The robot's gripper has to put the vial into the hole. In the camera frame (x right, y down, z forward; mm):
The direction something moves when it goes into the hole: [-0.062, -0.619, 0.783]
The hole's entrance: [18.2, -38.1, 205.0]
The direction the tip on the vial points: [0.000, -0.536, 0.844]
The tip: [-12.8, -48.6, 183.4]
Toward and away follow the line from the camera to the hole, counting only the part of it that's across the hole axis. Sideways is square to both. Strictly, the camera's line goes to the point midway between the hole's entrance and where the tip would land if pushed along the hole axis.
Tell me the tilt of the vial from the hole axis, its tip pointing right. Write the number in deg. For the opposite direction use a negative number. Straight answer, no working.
3

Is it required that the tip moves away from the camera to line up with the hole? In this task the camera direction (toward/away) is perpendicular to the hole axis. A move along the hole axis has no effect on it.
Yes

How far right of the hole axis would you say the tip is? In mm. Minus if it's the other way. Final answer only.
-27.8

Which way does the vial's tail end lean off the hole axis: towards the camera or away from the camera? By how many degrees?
Towards, 6 degrees
